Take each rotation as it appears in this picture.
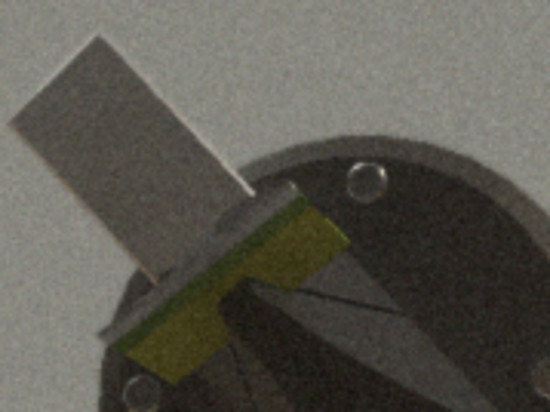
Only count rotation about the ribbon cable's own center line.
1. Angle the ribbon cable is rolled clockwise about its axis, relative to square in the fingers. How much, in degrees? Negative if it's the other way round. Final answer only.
6
